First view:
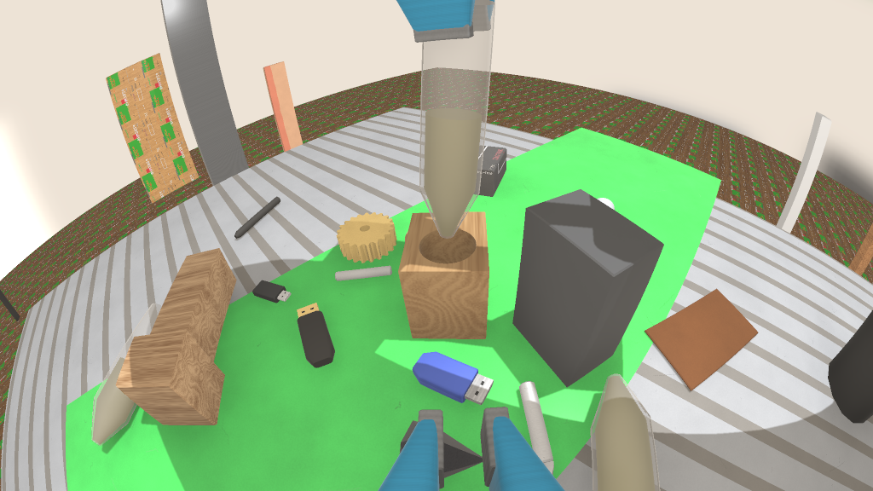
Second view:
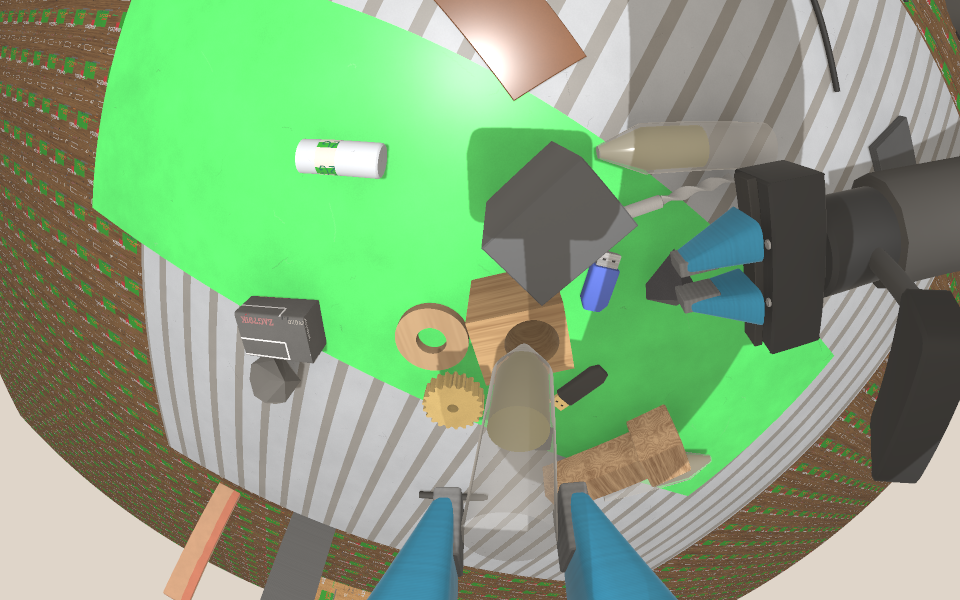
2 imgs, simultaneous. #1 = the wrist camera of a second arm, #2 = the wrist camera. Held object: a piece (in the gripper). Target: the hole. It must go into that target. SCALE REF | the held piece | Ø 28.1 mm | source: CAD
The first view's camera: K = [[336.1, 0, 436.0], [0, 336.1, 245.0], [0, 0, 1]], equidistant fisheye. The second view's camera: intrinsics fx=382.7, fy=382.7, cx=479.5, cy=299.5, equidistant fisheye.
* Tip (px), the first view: (446, 234)
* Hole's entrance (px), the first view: (447, 244)
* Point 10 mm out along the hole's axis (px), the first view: (446, 228)
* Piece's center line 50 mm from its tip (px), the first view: (452, 138)
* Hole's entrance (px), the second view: (532, 343)
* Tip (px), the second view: (524, 349)
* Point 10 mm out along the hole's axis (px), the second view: (533, 355)
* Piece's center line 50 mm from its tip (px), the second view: (519, 412)
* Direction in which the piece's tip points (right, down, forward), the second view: [0.13, -0.39, 0.91]
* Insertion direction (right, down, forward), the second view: [0.04, -0.47, 0.88]
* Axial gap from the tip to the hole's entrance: 3 mm
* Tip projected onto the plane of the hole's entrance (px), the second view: (523, 346)
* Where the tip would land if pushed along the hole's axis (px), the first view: (447, 239)

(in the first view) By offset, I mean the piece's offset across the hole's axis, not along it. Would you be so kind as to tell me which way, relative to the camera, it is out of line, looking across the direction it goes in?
Away from the camera

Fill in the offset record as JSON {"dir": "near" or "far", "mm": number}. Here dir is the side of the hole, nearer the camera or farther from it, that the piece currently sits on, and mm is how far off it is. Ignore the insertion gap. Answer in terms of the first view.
{"dir": "far", "mm": 4}

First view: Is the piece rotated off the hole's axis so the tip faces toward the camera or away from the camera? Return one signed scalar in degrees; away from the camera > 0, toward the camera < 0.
-3

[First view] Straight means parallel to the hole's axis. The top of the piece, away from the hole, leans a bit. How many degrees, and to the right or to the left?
6° to the right

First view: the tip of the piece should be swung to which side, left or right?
right

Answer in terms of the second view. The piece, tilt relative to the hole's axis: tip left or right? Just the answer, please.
Right

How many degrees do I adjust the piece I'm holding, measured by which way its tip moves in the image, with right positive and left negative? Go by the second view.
-5°
